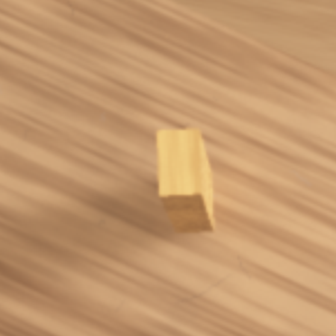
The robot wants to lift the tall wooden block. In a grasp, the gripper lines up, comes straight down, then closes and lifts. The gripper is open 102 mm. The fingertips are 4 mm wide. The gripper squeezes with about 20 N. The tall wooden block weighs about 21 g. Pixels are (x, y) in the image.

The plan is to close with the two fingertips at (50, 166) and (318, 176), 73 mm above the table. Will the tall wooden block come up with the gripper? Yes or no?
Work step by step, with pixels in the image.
Way in: clear.
The fingers overlap it by 19 mm from their tips.
Width at the pads: 15 mm
Once gripped, the pads press on it head-on.
Weight: about 21 g
Center of mass: (187, 184), 0 mm horizontally from the middle of where it's gripped
The pads can hold that.
Answer: Yes
